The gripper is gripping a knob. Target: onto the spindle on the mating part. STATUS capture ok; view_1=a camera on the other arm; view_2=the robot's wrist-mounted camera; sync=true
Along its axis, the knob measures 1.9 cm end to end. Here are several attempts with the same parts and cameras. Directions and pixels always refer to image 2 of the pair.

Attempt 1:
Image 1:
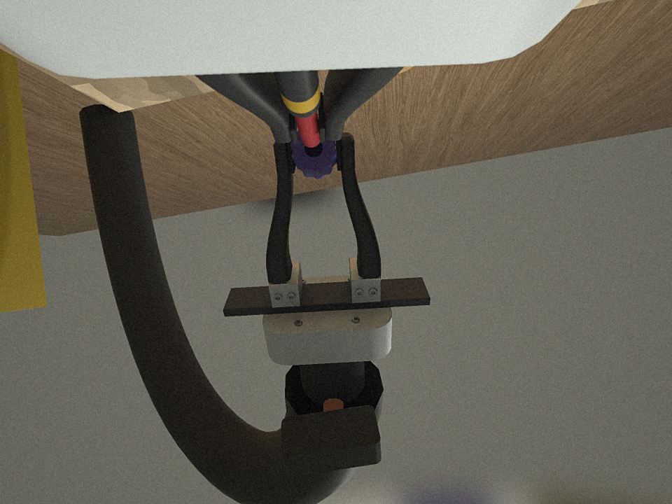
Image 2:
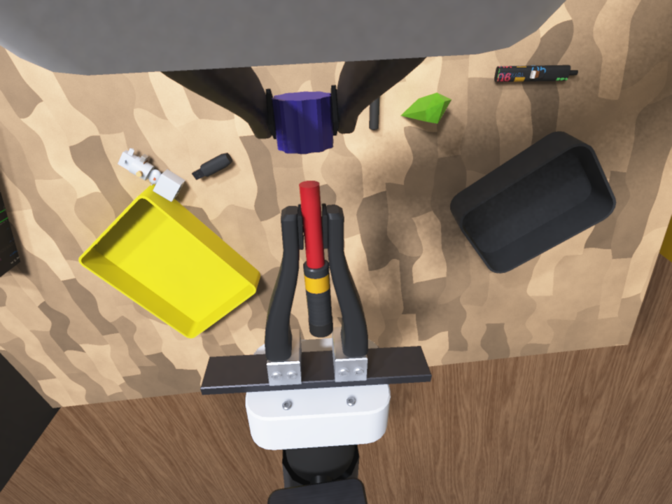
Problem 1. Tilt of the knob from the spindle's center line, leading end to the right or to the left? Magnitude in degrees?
0°

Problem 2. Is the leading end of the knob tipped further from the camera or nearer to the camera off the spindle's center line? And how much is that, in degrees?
0°

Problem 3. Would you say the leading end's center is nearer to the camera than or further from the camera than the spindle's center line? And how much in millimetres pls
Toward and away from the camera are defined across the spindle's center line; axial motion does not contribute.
0.0 mm

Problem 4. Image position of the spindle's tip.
(309, 184)

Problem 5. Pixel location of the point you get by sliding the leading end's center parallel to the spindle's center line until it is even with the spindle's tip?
(309, 184)

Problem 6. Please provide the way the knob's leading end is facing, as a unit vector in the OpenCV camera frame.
[0.04, 0.85, 0.52]

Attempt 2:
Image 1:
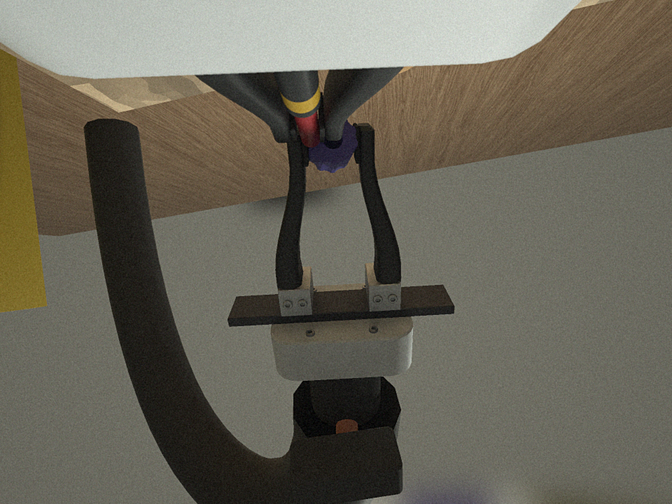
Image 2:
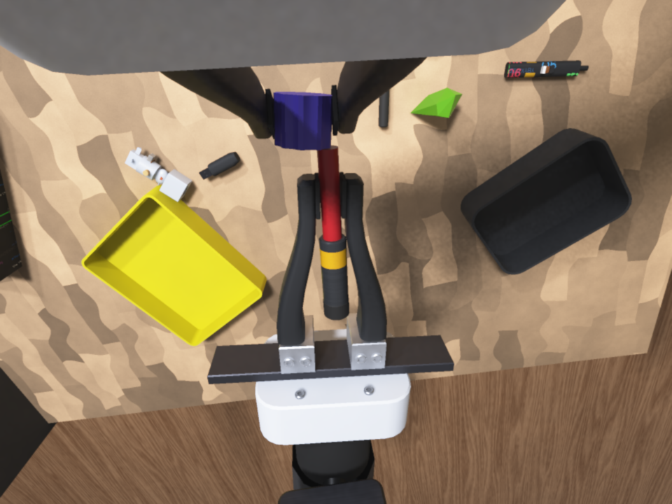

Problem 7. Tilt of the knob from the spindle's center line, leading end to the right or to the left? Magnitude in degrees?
6° left

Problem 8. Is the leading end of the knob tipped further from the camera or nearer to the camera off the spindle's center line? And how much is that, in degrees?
1° nearer

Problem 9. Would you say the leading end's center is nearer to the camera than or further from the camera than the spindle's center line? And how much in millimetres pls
0.7 mm nearer

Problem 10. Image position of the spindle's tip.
(327, 147)

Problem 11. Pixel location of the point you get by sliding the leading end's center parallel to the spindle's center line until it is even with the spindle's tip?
(303, 149)

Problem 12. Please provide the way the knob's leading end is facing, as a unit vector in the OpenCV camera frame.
[-0.05, 0.90, 0.44]

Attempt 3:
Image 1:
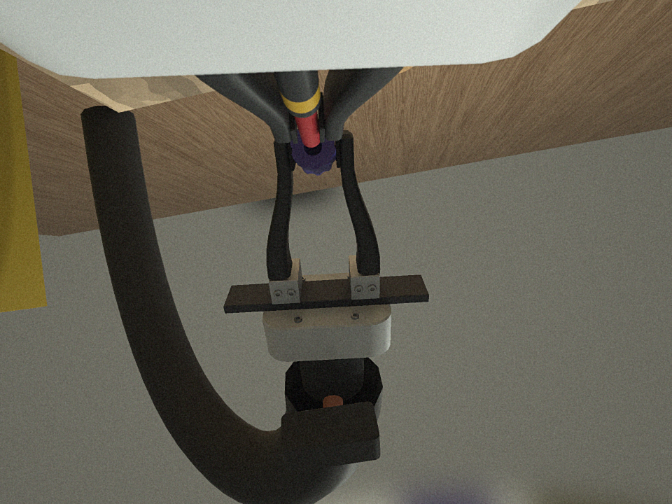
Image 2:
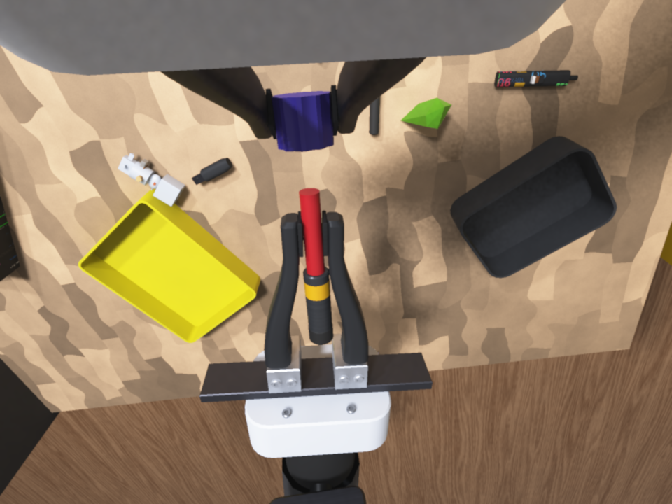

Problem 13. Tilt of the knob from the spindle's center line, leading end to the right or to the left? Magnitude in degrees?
1° right

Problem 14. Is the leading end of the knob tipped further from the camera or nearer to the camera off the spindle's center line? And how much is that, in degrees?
3° nearer

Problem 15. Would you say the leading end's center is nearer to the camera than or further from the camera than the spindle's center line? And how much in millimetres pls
1.7 mm further

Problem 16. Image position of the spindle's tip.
(309, 191)

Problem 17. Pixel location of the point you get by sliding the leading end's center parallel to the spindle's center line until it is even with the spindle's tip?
(310, 190)

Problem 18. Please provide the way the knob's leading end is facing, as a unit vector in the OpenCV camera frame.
[0.07, 0.88, 0.47]

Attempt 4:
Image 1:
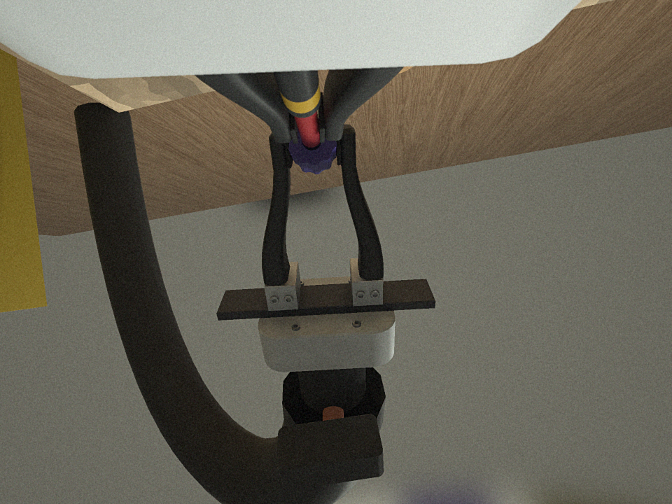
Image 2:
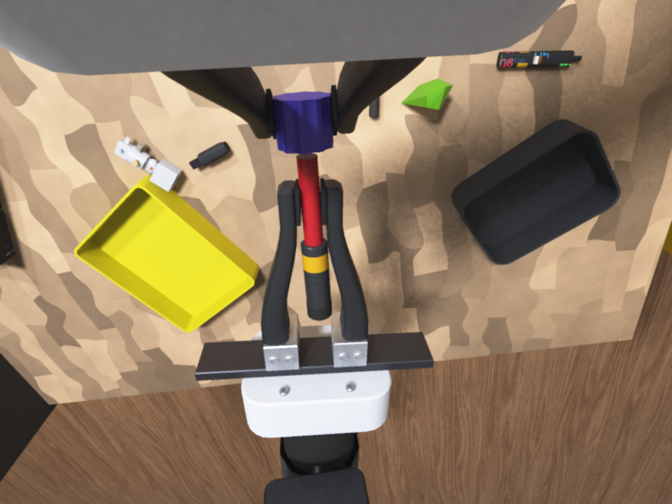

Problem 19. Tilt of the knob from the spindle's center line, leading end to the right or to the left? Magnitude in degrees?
0°

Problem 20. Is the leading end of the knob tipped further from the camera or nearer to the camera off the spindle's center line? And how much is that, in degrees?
0°

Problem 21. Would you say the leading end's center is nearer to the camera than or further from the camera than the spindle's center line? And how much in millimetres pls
0.0 mm

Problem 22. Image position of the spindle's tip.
(306, 156)

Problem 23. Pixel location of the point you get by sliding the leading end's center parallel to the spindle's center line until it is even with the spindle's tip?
(306, 156)

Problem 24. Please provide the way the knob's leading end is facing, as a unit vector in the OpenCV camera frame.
[0.04, 0.85, 0.52]
